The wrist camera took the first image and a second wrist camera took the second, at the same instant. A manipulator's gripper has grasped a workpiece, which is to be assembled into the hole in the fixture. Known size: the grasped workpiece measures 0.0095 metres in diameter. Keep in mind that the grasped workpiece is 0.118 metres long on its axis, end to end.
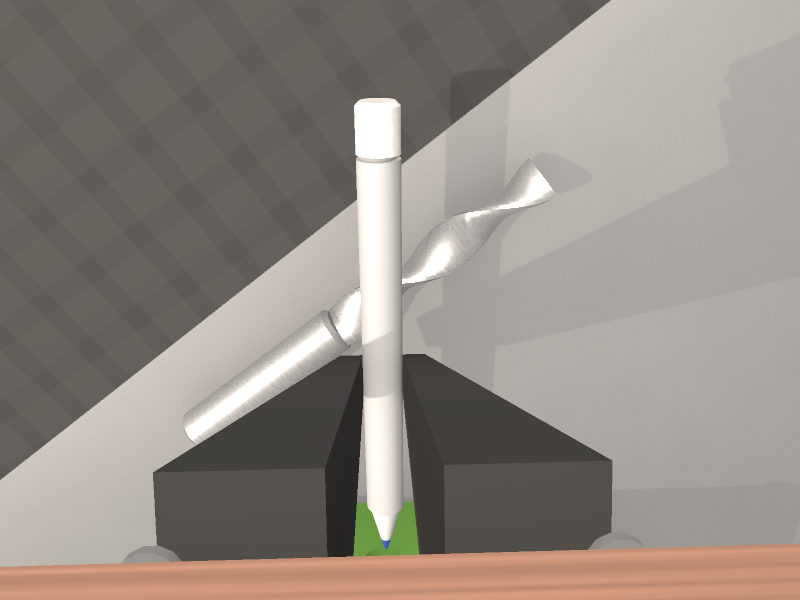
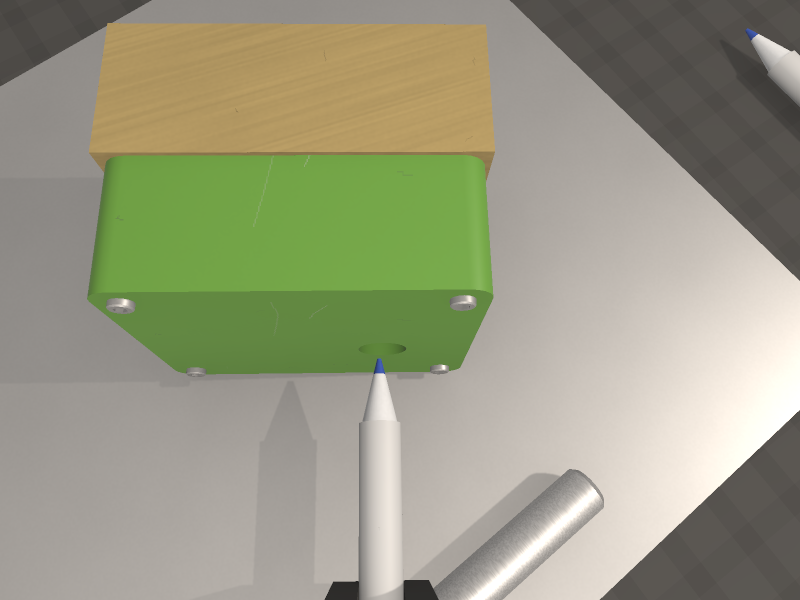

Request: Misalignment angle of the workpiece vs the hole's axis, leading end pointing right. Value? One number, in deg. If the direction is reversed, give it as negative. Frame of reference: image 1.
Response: 0
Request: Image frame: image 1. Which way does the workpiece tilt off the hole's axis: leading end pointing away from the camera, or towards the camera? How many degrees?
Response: 0°
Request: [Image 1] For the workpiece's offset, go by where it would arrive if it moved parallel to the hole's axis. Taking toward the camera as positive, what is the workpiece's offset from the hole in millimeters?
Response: -4.1 mm
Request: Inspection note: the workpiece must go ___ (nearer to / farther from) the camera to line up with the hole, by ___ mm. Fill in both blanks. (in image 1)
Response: Nearer to, 4.1 mm
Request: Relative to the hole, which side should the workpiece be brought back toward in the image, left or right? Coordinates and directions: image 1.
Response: Left
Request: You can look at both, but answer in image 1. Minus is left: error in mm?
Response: 0.8 mm
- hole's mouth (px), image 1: (383, 562)
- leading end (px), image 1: (386, 547)
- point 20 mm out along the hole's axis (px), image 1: (382, 503)
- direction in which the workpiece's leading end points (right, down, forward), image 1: [0.01, 0.91, 0.41]
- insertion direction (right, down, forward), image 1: [0.01, 0.91, 0.41]
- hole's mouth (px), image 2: (382, 349)
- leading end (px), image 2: (379, 358)
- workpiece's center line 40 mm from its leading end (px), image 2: (380, 538)
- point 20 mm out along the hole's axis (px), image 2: (383, 436)
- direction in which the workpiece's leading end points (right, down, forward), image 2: [-0.02, -0.95, 0.32]
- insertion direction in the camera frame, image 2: [-0.02, -0.95, 0.32]
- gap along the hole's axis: 1.3 mm
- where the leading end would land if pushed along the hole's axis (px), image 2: (379, 353)
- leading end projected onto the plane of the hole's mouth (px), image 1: (386, 551)
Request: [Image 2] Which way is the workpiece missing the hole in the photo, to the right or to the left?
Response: It's missing it to the left.
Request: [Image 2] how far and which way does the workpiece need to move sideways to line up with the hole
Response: 0.8 mm right
